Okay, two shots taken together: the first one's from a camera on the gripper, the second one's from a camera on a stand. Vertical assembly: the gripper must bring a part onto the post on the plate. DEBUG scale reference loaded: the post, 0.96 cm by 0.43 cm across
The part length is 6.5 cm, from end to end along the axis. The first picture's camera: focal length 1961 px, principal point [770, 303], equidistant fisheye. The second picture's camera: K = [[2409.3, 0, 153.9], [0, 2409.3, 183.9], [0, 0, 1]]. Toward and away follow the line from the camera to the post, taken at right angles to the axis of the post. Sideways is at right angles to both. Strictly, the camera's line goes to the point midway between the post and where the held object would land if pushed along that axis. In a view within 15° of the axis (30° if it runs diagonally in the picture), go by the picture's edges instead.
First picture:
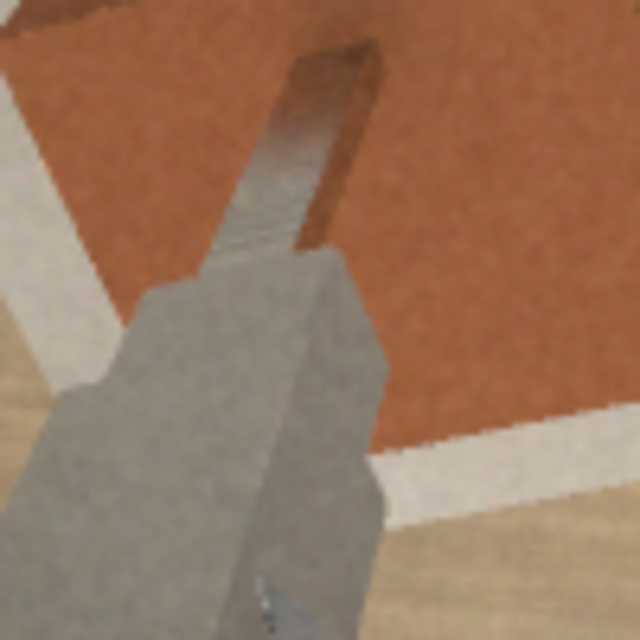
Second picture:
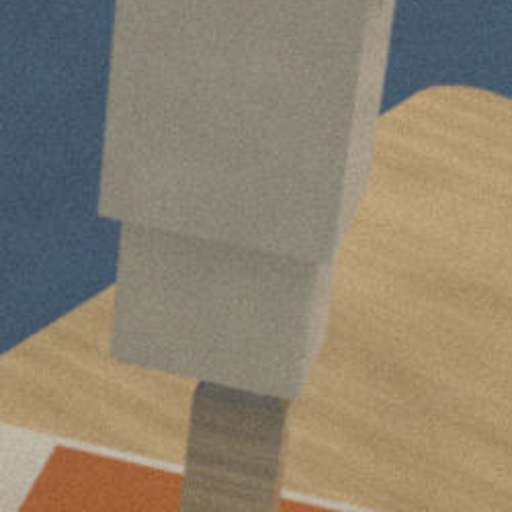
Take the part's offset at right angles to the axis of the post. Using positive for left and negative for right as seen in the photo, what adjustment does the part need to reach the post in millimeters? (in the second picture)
-3 mm
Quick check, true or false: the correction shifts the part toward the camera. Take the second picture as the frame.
True
